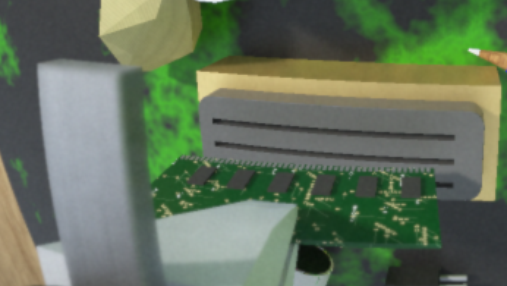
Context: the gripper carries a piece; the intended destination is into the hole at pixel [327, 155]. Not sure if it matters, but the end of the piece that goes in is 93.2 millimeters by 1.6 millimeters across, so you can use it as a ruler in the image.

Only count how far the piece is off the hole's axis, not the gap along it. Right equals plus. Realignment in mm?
6.4 mm
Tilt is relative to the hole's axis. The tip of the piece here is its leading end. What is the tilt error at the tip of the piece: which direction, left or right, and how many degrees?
Left, 5°
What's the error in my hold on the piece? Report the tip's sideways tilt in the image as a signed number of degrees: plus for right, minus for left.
-5°
